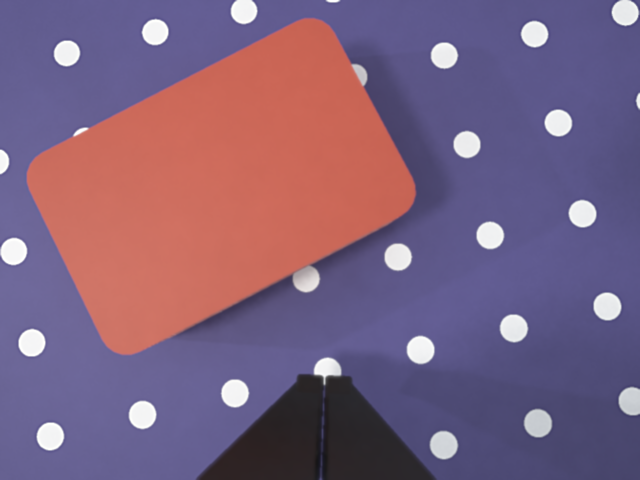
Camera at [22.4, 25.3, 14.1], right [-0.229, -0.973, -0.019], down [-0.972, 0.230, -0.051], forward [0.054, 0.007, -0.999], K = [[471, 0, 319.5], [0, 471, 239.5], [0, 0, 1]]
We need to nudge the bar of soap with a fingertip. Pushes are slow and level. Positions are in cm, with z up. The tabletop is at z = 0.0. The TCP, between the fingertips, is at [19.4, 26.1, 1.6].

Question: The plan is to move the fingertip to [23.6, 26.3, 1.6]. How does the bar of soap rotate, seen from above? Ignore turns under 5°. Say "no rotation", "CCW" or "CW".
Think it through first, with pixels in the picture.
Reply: The push goes from [324, 386] to [282, 231].
In the picture, it goes mostly up.
The center of mass is at [230, 191].
The push's line passes right of the center of mass.
Pushing up, right of the center of mass, turns it counterclockwise.
Answer: CCW
